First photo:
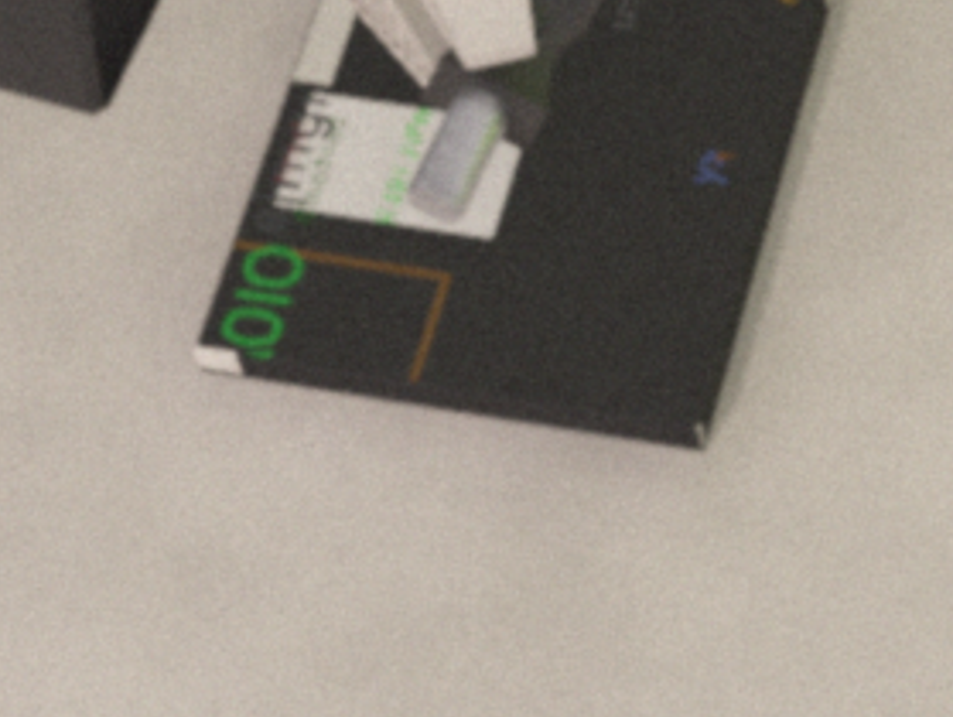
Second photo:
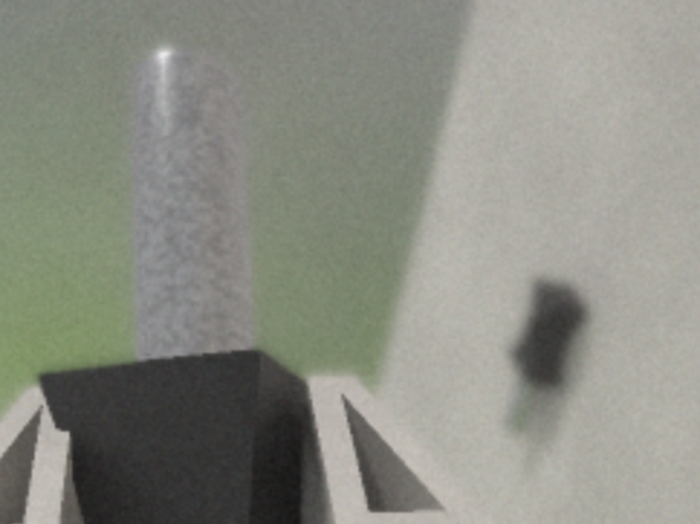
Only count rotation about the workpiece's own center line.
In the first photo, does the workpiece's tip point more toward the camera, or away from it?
Toward

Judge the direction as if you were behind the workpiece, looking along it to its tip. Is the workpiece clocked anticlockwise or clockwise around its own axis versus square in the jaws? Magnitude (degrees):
18° anticlockwise

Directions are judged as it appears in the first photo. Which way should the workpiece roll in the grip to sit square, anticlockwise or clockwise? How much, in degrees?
18° anticlockwise
